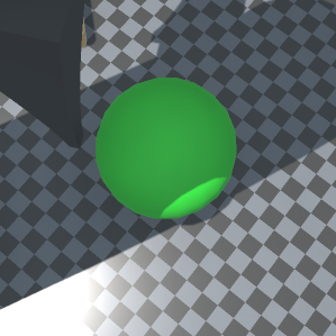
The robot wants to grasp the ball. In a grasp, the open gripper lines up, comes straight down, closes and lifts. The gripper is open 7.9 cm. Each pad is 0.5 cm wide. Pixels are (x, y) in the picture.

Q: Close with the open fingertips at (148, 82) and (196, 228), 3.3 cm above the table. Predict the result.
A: It's held firmly, and lifts cleanly.
